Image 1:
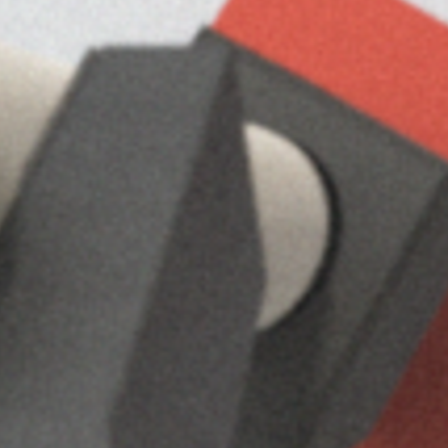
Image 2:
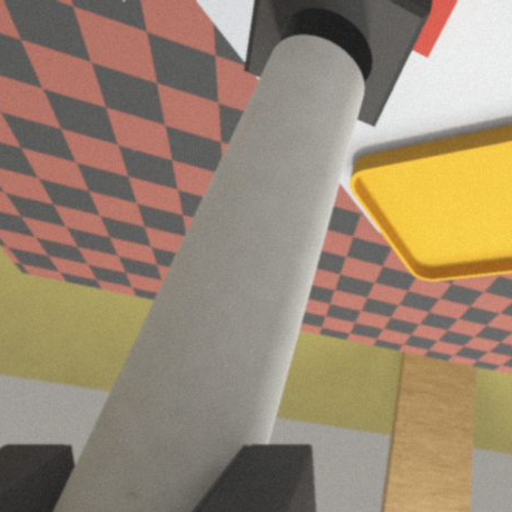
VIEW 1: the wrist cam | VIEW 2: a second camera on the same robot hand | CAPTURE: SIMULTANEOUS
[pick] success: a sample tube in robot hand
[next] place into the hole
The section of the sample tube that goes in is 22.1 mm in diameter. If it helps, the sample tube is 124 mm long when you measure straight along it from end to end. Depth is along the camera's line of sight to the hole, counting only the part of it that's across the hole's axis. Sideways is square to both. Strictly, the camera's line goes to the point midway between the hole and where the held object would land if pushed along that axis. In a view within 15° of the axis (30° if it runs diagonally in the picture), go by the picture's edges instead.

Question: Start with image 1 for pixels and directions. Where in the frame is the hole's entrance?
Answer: (244, 233)

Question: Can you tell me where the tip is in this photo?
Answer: (227, 231)

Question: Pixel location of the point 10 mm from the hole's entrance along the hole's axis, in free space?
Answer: (226, 232)

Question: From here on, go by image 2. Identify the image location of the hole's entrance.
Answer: (327, 53)

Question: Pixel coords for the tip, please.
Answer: (318, 77)

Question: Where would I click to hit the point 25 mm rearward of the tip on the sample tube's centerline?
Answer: (291, 150)

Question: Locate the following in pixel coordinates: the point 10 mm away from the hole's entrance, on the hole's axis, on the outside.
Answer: (318, 78)

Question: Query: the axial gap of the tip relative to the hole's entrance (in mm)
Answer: 9

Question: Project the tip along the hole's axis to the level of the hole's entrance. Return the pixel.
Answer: (327, 53)

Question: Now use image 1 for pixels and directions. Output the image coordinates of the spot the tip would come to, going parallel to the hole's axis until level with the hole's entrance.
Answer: (244, 232)

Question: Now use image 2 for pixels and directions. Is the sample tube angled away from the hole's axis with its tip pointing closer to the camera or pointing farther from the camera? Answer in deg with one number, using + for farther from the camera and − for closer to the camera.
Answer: 0
